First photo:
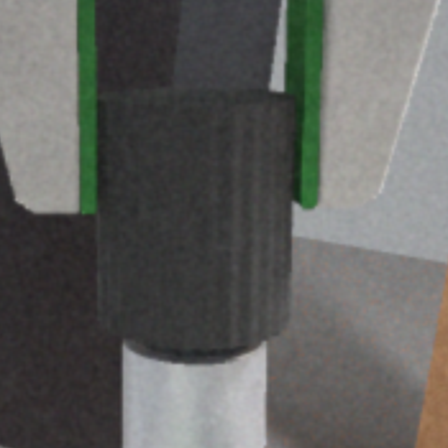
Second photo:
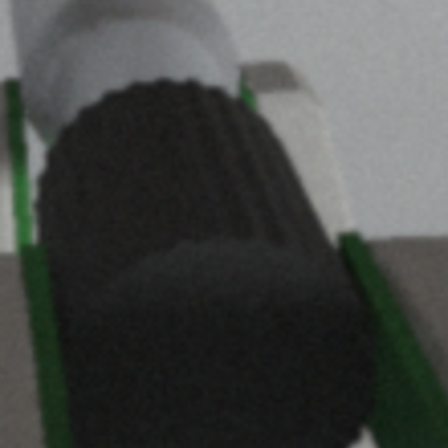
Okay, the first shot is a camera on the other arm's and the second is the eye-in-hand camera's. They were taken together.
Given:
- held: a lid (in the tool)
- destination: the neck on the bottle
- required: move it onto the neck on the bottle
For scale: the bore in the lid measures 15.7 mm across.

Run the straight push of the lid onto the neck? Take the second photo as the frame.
Yes. It's lined up and straight, so guide it straight on.
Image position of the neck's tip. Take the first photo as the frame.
[194, 336]
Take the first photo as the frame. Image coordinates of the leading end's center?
[192, 317]
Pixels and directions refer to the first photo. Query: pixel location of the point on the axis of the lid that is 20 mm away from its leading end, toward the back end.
[194, 124]
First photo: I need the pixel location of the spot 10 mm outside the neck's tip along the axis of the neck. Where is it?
[194, 242]
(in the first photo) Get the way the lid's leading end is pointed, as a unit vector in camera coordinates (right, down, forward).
[0.01, 0.98, 0.21]
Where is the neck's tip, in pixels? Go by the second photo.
[162, 186]
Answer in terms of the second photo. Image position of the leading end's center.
[164, 199]
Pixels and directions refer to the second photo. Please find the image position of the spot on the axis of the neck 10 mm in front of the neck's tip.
[182, 255]
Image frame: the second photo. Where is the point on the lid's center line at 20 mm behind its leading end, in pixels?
[211, 357]
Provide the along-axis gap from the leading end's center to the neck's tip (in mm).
2.1 mm
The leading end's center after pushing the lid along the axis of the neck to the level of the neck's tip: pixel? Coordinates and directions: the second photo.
[160, 186]
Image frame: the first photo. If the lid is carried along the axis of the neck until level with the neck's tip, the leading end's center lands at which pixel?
[192, 336]
